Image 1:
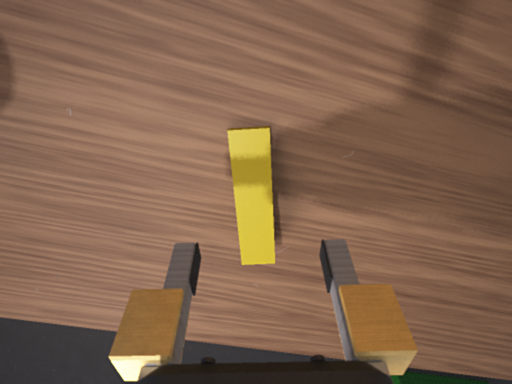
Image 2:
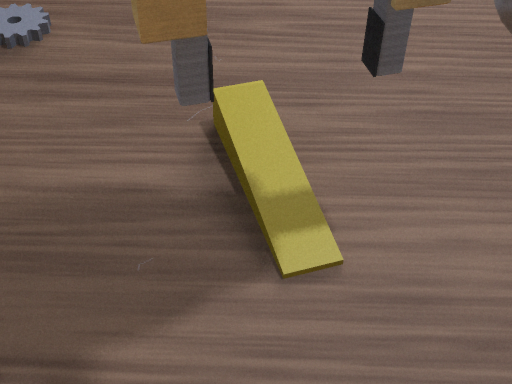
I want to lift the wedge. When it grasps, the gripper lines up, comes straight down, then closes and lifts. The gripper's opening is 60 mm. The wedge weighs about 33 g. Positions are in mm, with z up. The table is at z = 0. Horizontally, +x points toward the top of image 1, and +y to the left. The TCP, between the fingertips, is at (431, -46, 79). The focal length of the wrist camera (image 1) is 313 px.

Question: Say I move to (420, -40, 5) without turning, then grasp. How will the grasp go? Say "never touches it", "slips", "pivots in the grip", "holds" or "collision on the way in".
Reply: holds

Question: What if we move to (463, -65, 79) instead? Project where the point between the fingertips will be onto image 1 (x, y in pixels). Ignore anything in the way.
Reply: (303, 198)

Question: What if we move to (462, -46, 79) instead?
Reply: (260, 201)

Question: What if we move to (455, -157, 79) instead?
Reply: (505, 211)

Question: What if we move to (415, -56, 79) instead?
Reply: (279, 268)

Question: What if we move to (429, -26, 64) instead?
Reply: (223, 231)

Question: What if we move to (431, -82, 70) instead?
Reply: (327, 235)

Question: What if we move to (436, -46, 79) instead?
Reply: (260, 241)

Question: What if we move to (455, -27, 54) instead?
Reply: (222, 181)
